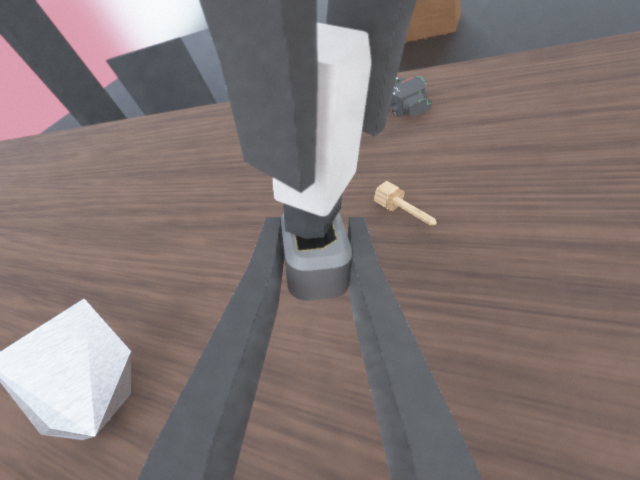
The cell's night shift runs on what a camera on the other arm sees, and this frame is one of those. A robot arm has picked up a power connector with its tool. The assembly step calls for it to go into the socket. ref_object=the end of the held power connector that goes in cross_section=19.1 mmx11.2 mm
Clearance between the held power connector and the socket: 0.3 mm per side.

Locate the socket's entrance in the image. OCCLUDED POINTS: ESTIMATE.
[313, 226]
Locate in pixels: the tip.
[315, 217]
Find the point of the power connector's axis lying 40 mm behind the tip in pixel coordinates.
[320, 88]
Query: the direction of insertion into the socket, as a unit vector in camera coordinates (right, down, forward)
[-0.01, 0.74, 0.67]
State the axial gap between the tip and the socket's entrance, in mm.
1.7 mm
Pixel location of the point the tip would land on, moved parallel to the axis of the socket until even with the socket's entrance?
[315, 221]
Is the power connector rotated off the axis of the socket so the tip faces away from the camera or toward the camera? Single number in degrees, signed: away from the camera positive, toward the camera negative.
+6.3
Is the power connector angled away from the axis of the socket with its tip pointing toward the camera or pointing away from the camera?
away
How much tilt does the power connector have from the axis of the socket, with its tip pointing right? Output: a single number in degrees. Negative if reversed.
-1.4
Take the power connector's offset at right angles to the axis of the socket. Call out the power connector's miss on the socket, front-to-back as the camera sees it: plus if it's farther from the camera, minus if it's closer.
+2.4 mm
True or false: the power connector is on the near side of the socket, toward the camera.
False
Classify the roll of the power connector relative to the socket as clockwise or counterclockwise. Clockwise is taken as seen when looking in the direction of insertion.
clockwise
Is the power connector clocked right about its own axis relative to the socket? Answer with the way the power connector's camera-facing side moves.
no
